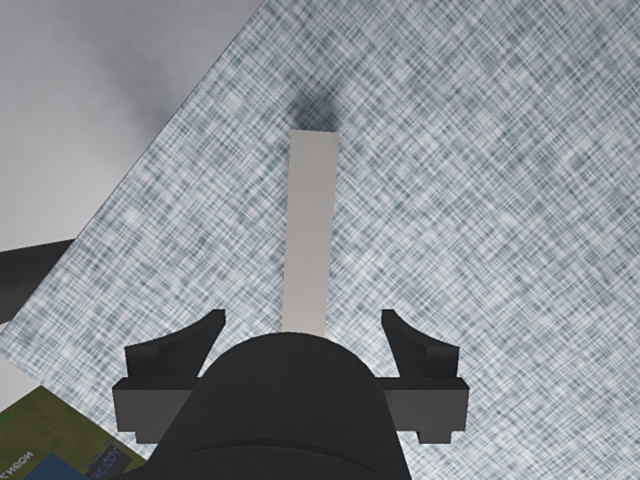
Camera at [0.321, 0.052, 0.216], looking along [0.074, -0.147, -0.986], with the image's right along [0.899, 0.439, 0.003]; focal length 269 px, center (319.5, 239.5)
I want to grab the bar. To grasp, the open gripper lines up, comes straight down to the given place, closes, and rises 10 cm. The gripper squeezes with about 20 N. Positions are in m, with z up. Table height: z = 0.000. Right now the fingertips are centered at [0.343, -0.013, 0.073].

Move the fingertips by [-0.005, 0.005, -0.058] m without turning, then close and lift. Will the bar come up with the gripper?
Yes.

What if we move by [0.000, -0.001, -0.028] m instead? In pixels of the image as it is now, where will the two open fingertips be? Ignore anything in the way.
[239, 298] and [371, 298]

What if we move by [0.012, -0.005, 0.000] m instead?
[241, 332] and [395, 332]

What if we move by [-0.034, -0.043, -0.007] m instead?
[149, 348] and [295, 348]

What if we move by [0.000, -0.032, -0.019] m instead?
[216, 344] and [351, 344]

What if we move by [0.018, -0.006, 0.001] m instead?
[250, 339] and [404, 339]

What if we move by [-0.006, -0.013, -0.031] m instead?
[225, 308] and [354, 308]

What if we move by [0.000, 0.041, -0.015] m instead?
[260, 246] and [408, 247]

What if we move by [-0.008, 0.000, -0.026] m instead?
[227, 293] and [361, 293]
